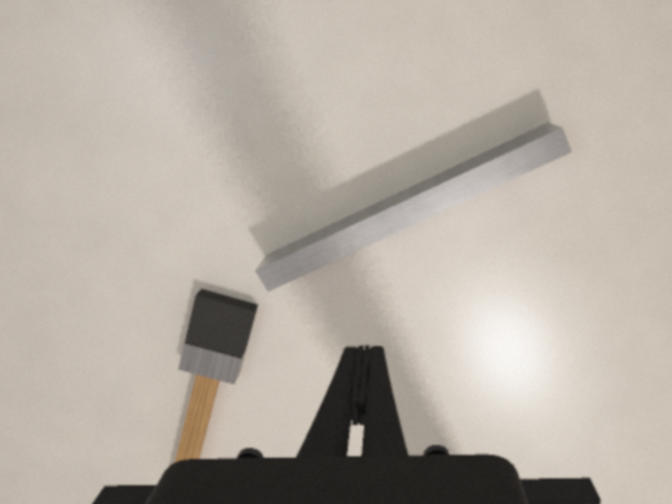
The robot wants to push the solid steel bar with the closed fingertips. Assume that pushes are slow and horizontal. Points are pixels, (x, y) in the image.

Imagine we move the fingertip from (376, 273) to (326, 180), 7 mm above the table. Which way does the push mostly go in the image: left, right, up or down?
up

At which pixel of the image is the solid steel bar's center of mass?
(407, 207)

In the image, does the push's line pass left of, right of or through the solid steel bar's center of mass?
Left of it

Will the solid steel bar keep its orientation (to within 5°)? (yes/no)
no
